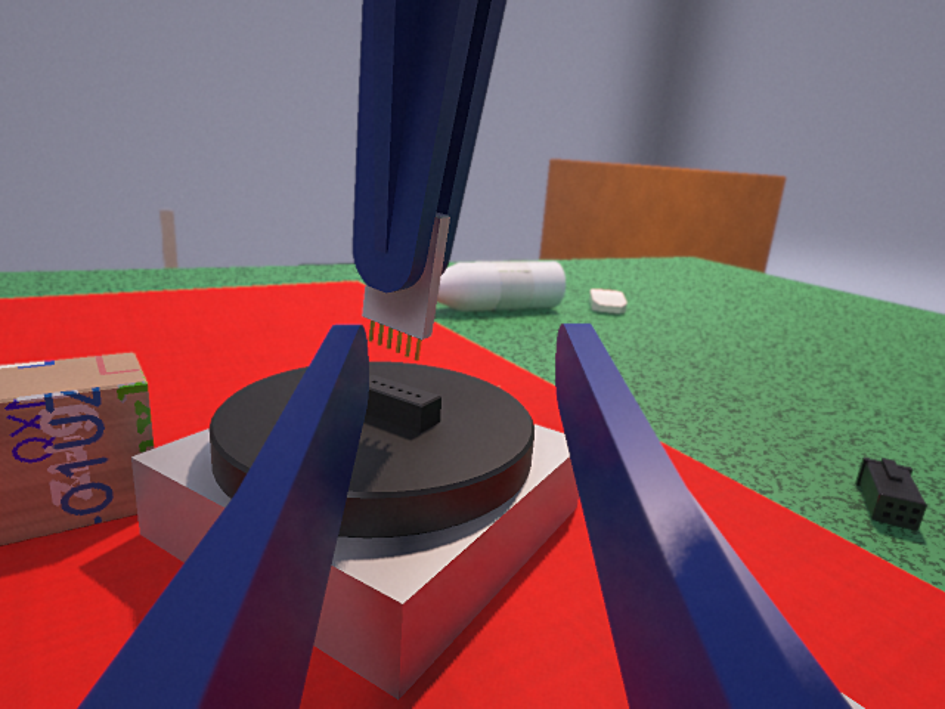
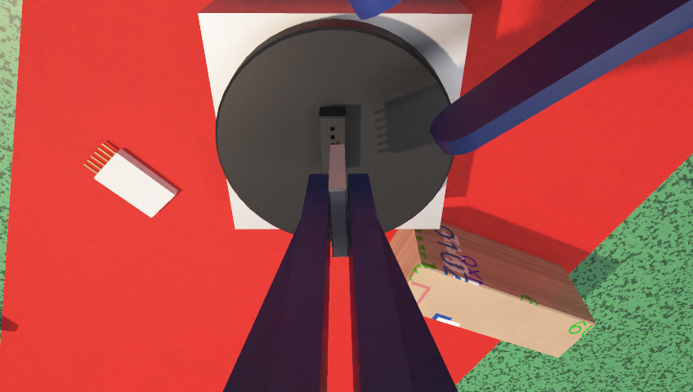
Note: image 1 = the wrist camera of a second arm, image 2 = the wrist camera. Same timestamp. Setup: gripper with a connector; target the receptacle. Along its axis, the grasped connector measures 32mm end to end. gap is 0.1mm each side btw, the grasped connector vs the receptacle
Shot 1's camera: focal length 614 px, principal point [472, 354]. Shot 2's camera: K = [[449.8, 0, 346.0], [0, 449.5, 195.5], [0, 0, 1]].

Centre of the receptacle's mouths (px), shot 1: [395, 388]
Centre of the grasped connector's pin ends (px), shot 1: [393, 350]
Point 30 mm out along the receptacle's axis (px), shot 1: [400, 256]
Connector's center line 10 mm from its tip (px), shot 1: [398, 307]
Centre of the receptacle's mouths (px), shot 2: [333, 149]
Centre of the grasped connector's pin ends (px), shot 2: [338, 165]
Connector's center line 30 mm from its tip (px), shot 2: [339, 221]
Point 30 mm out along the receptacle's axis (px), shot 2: [330, 210]
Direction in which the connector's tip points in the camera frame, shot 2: [-0.02, -0.45, 0.89]
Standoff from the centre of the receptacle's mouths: 9.5 mm
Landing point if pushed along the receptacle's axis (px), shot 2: [339, 148]
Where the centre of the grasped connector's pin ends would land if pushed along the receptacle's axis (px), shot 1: [391, 391]
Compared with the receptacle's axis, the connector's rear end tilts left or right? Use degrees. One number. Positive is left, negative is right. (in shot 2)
0
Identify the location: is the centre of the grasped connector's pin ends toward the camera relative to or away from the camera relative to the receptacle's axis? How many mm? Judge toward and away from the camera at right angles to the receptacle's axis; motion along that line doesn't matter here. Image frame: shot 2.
Toward, 0.3 mm
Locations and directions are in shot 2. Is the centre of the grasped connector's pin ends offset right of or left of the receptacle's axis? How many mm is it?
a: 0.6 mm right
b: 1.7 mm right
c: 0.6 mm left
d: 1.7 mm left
b
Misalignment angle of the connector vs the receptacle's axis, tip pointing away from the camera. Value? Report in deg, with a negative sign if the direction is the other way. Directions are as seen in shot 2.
7
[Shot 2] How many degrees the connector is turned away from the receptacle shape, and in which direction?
2° counterclockwise
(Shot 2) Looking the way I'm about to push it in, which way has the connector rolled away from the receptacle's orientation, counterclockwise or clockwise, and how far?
Counterclockwise, 2°.
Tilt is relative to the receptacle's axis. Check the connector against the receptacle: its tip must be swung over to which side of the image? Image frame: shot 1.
Right
